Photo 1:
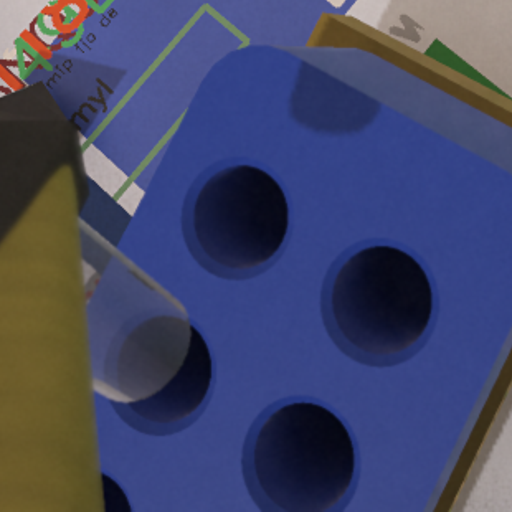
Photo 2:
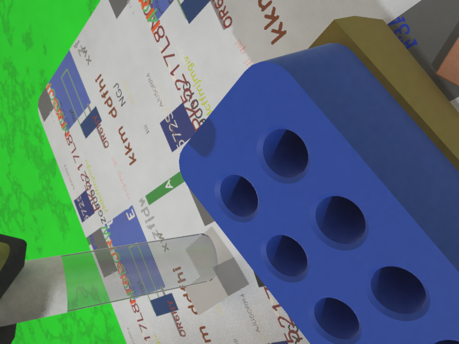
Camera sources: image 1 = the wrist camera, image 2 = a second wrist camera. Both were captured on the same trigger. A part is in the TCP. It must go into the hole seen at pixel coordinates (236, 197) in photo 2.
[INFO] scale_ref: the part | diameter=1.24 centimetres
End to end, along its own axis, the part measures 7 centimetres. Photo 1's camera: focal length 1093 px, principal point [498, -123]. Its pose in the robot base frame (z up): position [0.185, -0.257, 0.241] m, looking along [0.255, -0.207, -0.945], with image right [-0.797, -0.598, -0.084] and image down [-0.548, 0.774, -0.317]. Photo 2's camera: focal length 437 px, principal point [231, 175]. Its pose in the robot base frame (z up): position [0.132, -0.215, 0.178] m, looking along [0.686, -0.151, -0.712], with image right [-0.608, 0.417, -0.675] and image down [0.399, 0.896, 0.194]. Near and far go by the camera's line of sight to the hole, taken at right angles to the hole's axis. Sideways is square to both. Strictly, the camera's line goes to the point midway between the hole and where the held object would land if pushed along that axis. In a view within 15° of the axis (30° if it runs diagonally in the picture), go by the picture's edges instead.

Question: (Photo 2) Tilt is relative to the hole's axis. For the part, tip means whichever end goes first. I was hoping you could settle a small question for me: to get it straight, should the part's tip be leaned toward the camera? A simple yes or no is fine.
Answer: No
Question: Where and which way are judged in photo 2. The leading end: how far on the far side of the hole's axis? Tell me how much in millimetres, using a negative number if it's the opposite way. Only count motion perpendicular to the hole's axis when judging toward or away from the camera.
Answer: -5.8
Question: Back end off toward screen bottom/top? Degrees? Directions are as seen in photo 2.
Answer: Toward screen top, 24°
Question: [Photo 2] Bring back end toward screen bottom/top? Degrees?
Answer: Toward screen bottom, 24°
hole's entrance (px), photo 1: [237, 217]
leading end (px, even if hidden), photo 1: [142, 346]
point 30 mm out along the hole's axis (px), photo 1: [134, 254]
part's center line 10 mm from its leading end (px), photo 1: [105, 320]
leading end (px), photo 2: [208, 256]
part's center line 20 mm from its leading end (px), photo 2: [130, 271]
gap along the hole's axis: 27.8 mm
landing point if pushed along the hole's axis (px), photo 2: [264, 213]
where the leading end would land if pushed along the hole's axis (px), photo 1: [237, 296]
